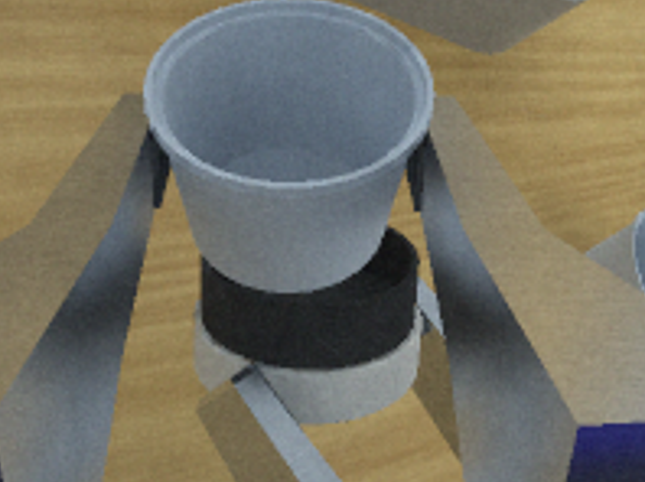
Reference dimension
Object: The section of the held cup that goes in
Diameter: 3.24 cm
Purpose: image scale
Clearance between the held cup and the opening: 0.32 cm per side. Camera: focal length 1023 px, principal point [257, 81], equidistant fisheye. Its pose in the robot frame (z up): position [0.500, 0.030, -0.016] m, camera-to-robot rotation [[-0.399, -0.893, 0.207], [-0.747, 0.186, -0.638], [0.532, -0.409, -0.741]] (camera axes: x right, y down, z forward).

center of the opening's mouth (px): [309, 253]
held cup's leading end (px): [287, 215]
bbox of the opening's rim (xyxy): [206, 211, 411, 304]
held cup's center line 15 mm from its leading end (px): [288, 151]
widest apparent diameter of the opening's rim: 205 px
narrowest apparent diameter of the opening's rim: 92 px
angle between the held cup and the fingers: 71°
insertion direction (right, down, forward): [-0.01, 0.96, 0.29]
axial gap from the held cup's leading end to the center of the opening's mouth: 16.0 mm
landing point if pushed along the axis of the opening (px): [285, 299]
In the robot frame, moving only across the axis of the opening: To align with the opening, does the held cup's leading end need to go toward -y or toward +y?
-y
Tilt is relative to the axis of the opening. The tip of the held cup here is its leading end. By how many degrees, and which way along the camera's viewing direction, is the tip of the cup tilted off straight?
23° away from the camera
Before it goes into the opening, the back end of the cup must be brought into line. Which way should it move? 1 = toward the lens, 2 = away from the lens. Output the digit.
2
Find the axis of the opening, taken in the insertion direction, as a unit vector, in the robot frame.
[-0.79, 0.00, -0.62]
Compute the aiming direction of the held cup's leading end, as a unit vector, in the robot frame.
[-0.55, -0.28, -0.79]
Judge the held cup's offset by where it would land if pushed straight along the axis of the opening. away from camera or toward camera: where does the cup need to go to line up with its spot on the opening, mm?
away from camera, 18.0 mm
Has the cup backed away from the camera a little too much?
No
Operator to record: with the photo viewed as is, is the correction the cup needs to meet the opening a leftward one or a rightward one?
Rightward
